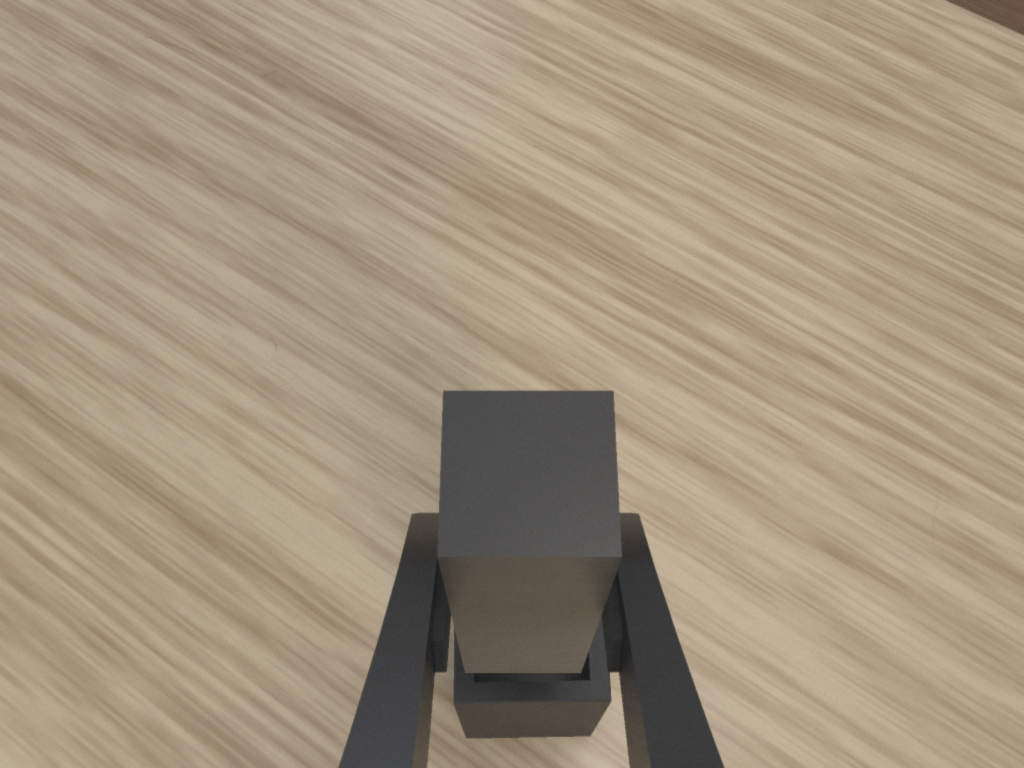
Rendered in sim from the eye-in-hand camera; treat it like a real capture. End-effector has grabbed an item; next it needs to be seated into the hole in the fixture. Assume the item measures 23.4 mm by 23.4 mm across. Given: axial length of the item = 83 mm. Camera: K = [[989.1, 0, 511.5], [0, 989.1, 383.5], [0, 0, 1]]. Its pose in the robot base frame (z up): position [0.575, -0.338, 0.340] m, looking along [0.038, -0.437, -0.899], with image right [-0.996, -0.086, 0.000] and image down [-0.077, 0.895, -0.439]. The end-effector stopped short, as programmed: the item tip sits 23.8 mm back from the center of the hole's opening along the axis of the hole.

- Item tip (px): [522, 615]
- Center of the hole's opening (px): [530, 622]
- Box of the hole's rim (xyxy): [473, 566, 590, 682]
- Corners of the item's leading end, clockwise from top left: [467, 560], [577, 560], [580, 673], [465, 673]
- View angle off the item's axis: 13 degrees
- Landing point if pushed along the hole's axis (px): [521, 638]

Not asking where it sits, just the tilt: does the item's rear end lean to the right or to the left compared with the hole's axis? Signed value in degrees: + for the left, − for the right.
0

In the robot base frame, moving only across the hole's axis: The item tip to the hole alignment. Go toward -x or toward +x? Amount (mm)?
1.7 mm -x

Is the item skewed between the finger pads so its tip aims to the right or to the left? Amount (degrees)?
0 degrees

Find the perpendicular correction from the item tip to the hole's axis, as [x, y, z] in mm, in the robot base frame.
[-1.7, -3.8, 0.0]

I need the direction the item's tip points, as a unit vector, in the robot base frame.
[0.00, 0.00, -1.00]

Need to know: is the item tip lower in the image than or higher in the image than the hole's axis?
Lower

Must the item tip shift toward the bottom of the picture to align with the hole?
No
